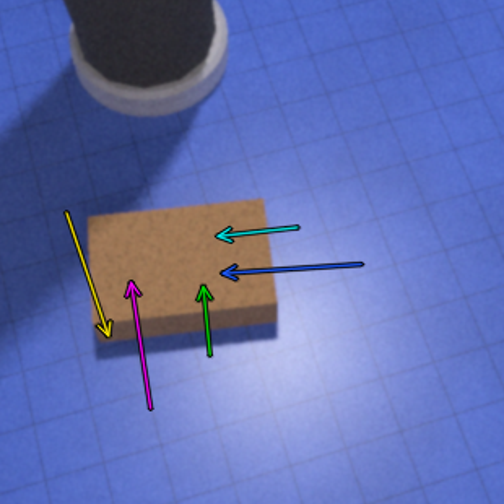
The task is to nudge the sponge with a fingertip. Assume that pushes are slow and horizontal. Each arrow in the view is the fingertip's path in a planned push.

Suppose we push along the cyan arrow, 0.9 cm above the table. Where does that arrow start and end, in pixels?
From [297, 227] to [217, 236]

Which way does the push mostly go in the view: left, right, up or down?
left

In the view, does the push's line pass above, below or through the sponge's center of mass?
Above it

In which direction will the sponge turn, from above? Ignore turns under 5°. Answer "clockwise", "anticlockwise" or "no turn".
anticlockwise
